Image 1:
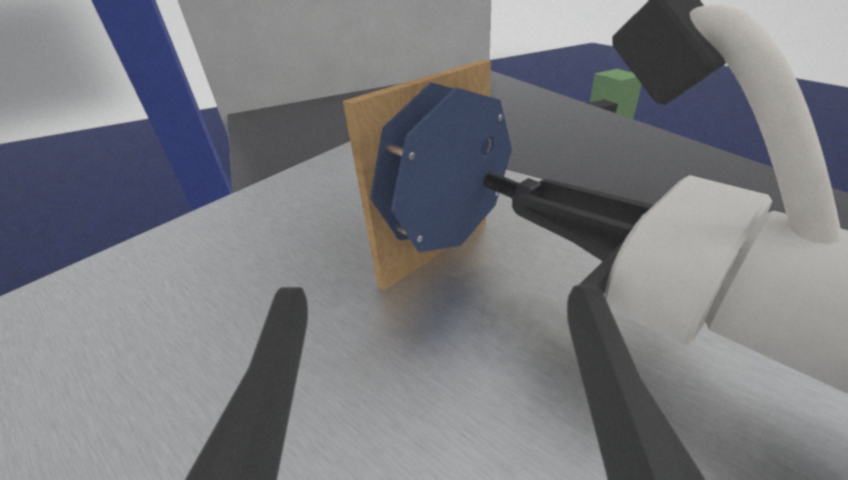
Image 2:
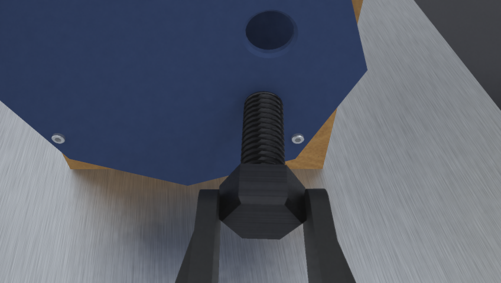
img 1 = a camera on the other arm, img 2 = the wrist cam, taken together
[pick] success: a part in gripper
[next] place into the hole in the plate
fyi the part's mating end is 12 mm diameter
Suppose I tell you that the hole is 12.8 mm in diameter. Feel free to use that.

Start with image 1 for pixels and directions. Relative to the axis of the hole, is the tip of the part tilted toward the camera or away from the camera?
Away

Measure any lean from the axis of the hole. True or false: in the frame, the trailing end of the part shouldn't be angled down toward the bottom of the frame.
True

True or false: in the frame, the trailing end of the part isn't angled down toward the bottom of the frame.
False

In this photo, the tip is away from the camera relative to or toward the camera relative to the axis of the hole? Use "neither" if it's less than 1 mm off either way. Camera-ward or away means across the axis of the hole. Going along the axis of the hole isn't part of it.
Away

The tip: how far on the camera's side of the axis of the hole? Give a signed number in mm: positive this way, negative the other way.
-11.1

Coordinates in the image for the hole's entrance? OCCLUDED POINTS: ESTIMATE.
(488, 147)

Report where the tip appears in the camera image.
(488, 179)

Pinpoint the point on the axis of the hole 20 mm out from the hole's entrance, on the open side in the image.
(512, 154)

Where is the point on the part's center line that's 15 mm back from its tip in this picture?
(504, 186)

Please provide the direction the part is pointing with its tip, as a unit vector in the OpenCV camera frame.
[-0.66, -0.41, 0.63]

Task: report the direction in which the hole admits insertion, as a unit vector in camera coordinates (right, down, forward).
[-0.69, -0.39, 0.62]

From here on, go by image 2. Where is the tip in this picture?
(263, 104)

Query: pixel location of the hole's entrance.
(269, 35)

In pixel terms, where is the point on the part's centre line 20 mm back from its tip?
(262, 157)

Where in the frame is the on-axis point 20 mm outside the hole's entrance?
(273, 86)

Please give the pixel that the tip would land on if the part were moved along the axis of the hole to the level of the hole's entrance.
(263, 101)

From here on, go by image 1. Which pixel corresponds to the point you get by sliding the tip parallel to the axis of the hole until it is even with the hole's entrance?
(486, 178)

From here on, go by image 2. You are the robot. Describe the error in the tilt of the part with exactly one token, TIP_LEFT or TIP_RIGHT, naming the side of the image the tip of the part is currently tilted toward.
TIP_RIGHT

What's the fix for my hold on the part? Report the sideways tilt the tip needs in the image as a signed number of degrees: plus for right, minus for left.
-2°
